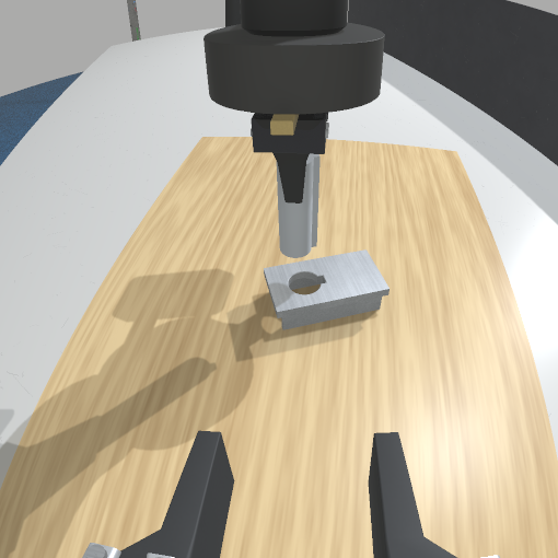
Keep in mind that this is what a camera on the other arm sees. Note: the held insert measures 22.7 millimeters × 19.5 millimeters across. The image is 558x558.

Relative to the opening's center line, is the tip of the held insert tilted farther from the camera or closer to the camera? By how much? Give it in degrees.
2 deg farther
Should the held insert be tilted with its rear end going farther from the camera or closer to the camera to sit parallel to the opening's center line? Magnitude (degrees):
2 deg farther
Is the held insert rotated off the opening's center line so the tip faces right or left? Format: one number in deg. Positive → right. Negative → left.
-1
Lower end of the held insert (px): (295, 247)
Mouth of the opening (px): (304, 282)
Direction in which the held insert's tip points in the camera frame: [-0.01, 0.68, 0.74]
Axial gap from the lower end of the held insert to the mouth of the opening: 30.0 mm
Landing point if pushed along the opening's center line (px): (296, 282)
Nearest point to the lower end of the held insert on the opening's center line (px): (304, 247)
